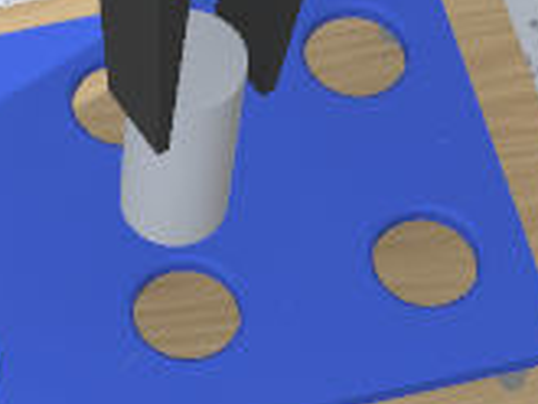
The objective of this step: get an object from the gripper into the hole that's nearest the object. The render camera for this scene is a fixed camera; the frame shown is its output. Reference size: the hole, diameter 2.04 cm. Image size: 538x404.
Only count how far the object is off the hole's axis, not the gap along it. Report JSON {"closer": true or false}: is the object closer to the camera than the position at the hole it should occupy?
{"closer": false}
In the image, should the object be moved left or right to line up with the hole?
Right
